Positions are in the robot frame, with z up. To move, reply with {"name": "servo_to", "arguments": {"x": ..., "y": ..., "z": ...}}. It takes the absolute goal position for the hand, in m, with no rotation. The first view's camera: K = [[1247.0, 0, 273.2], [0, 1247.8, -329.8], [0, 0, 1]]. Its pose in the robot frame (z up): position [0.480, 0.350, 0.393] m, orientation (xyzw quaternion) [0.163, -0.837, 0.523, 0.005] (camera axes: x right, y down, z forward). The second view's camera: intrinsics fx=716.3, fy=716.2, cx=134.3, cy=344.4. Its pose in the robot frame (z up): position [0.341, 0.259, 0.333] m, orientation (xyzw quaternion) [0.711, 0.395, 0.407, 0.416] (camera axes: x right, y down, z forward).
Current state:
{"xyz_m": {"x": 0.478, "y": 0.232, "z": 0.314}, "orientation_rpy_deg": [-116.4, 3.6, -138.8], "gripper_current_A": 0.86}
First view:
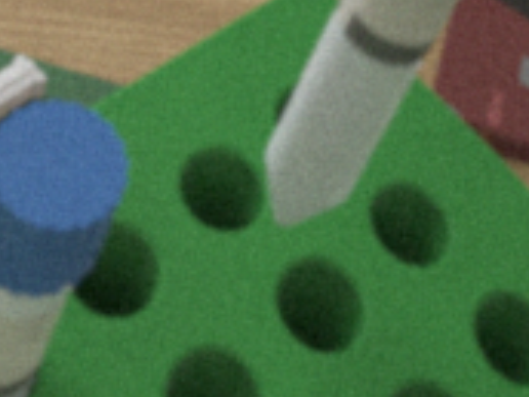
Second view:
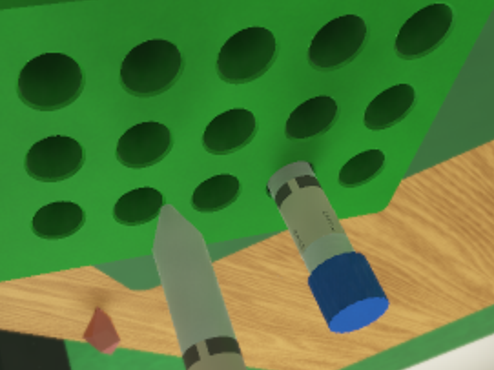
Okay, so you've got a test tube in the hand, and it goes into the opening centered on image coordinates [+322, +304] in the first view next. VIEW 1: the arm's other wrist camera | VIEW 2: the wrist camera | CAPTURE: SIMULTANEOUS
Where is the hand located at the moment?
{"x": 0.478, "y": 0.232, "z": 0.314}
